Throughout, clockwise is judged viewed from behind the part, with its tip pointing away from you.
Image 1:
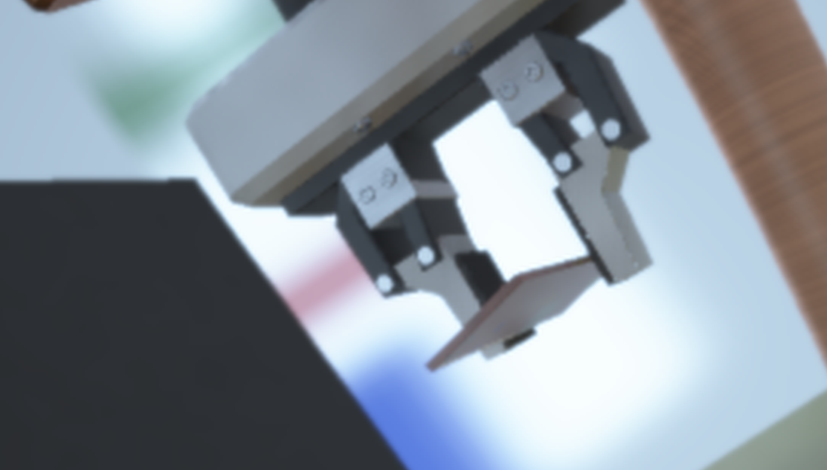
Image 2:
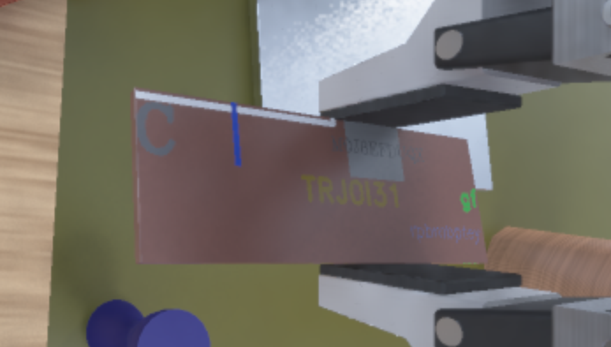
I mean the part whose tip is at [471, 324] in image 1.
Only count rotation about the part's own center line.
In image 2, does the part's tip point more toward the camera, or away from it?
Toward

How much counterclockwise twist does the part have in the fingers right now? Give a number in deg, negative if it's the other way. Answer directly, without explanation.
-11
